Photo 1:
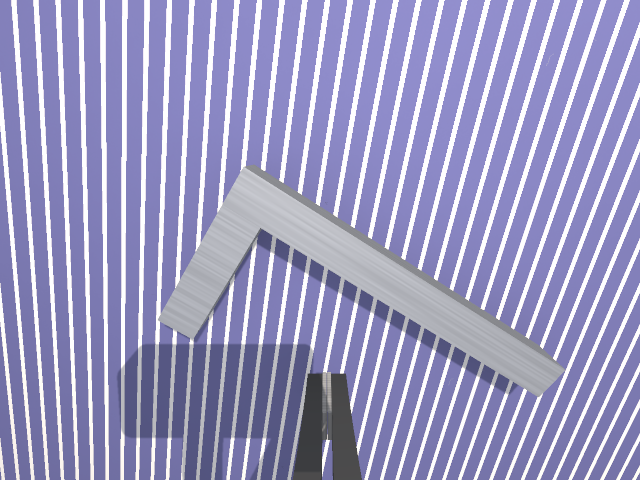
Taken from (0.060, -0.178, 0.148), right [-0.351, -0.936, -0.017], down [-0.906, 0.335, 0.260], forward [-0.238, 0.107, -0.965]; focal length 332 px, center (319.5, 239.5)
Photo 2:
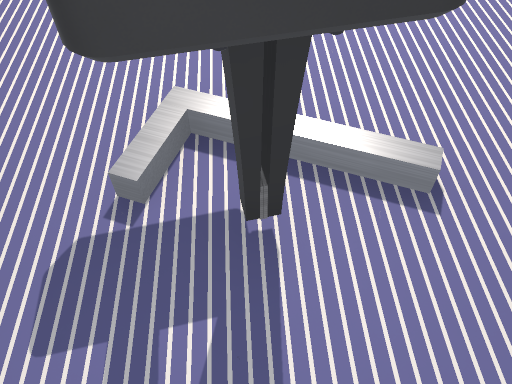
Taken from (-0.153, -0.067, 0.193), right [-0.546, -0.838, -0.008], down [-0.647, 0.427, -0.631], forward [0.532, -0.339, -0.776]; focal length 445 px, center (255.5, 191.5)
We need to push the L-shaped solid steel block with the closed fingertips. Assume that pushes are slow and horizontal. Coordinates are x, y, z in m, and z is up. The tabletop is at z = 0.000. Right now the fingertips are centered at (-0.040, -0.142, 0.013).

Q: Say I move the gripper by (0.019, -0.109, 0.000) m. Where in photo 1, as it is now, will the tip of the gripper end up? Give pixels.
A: (551, 275)

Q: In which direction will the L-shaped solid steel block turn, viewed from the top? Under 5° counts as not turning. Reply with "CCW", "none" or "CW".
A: CCW
